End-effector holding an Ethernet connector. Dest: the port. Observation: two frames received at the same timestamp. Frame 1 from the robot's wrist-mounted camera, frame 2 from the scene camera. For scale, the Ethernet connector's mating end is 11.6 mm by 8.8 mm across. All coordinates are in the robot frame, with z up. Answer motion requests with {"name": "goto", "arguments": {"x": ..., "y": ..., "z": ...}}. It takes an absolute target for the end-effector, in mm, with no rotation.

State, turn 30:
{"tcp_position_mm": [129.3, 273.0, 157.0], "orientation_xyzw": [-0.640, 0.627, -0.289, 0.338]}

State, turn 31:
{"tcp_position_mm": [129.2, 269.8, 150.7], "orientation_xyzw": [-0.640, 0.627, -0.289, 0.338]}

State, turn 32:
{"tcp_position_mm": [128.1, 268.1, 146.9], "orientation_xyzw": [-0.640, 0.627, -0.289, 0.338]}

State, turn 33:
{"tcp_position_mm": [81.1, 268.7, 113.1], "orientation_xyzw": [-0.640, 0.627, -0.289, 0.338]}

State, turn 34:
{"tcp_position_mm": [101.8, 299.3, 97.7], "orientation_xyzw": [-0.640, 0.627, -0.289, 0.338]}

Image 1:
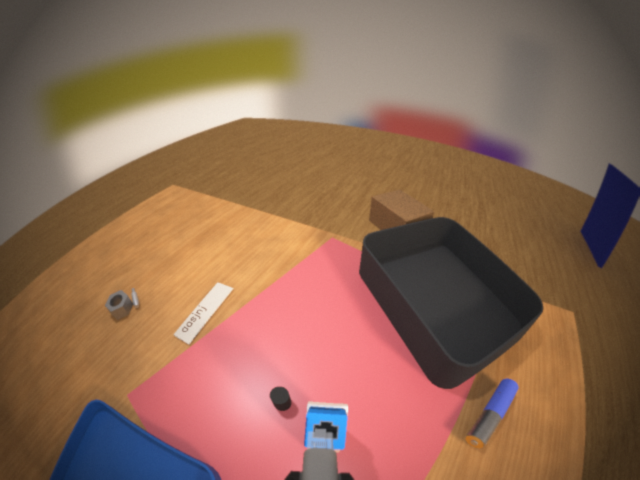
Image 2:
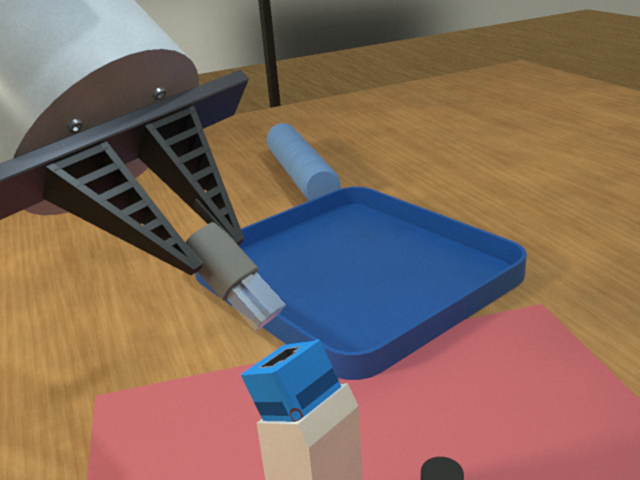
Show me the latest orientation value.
[-0.640, 0.627, -0.289, 0.338]
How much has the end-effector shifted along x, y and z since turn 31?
[-27.4, 29.5, -53.0]
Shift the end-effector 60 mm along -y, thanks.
{"name": "goto", "arguments": {"x": 101.8, "y": 239.3, "z": 97.7}}
